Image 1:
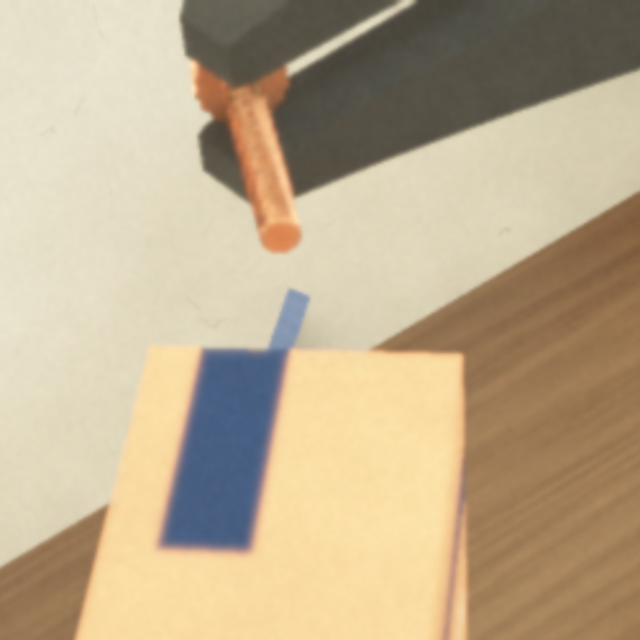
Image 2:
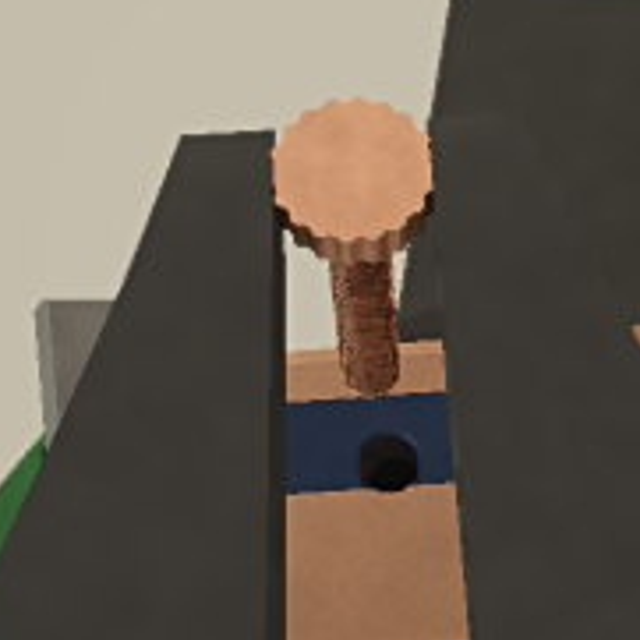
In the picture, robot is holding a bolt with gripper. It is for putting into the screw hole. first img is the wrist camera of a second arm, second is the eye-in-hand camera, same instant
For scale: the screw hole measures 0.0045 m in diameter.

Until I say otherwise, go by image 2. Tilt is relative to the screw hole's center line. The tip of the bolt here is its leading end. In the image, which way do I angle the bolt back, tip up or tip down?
Tip up

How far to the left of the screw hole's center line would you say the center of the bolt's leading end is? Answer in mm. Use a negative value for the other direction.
0.4

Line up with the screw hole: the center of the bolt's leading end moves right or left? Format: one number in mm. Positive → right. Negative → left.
0.4

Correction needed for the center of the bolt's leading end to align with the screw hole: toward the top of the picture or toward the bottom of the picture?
Down

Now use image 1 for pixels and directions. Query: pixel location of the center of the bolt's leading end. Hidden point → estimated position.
(281, 237)

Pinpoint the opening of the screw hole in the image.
(282, 438)

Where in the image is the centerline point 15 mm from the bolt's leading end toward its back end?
(255, 139)

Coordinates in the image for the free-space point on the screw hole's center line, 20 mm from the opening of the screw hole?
(313, 273)

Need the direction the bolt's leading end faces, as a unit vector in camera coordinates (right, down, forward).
[0.17, 0.79, -0.59]

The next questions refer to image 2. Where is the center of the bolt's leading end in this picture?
(370, 372)

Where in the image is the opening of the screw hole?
(389, 463)

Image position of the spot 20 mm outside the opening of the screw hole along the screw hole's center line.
(378, 432)

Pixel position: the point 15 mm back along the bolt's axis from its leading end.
(361, 267)

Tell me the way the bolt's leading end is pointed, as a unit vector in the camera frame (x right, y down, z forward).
[0.03, 0.47, 0.88]

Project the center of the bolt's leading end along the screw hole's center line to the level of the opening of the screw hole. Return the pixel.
(384, 418)

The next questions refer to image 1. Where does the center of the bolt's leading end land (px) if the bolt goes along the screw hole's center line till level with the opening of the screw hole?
(241, 435)
